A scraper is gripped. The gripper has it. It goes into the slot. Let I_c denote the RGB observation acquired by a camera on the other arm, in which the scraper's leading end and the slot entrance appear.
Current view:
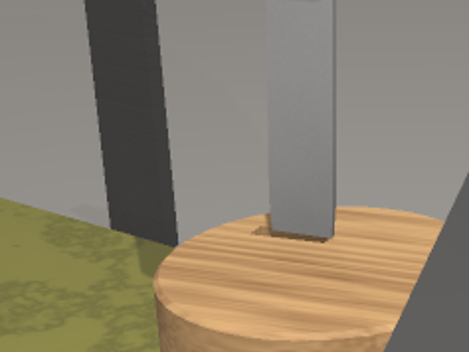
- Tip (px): (302, 233)
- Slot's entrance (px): (291, 234)
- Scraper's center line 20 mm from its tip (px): (302, 146)
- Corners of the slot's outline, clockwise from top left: (249, 234), (260, 225), (334, 234), (324, 243)
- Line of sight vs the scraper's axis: 70 deg
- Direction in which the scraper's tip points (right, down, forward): [-0.04, 0.94, 0.34]
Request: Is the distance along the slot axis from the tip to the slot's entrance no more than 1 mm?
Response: Yes
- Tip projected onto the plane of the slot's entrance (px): (302, 235)
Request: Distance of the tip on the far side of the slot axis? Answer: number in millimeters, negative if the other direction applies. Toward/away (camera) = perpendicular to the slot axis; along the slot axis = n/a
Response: -1.0
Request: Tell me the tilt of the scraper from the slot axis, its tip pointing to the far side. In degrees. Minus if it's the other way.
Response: -1
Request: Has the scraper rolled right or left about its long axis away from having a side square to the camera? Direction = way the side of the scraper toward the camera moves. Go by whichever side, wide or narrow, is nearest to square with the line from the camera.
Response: Left
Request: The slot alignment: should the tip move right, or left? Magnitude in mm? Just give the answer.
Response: Left, 2.4 mm
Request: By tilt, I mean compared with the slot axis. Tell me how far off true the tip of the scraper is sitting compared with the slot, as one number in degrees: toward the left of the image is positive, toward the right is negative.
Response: 3°
